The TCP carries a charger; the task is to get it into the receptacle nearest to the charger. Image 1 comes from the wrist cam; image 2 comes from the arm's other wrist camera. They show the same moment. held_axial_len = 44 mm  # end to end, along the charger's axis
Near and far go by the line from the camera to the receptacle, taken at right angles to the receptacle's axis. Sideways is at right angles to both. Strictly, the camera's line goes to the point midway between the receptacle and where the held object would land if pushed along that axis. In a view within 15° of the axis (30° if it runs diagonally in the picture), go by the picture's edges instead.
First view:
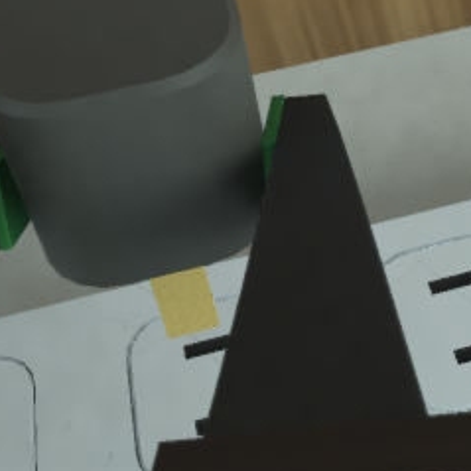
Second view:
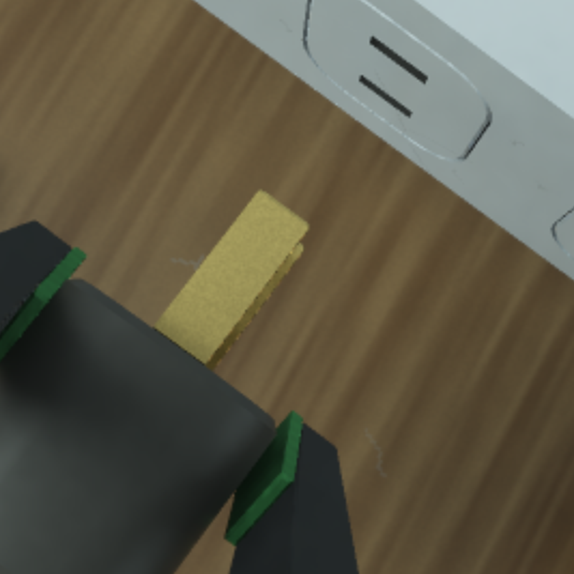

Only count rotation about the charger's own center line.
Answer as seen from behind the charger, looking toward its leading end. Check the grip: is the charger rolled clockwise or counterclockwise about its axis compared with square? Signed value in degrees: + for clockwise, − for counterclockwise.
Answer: -11
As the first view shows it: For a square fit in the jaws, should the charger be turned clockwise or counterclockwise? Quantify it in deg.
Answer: 11° clockwise
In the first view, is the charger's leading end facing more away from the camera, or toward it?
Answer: away
